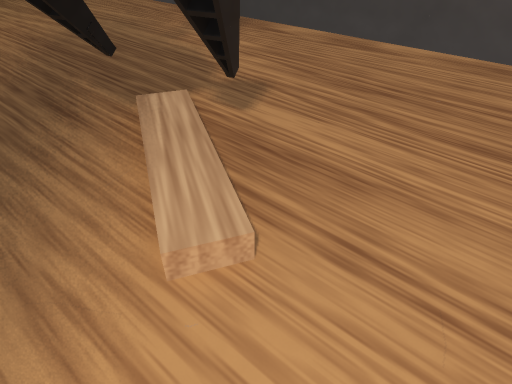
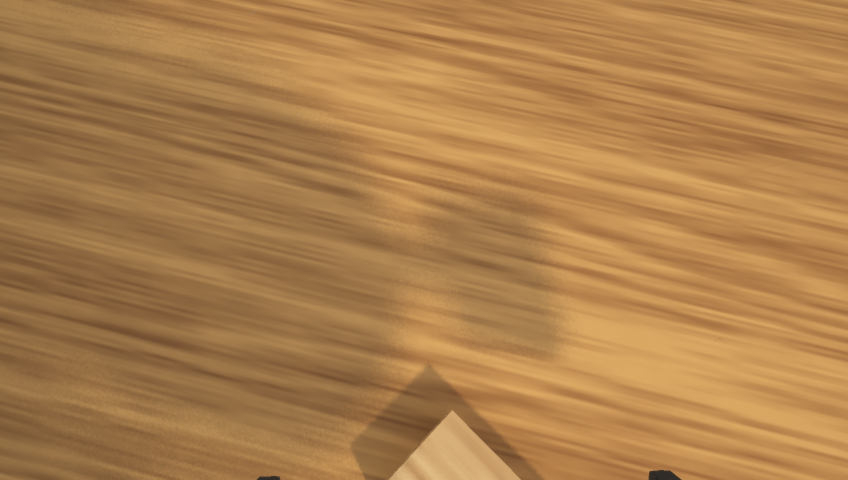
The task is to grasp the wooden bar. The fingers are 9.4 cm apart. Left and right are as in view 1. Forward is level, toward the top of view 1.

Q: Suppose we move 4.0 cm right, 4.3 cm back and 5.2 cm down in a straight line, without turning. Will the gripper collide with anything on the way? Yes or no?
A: Yes
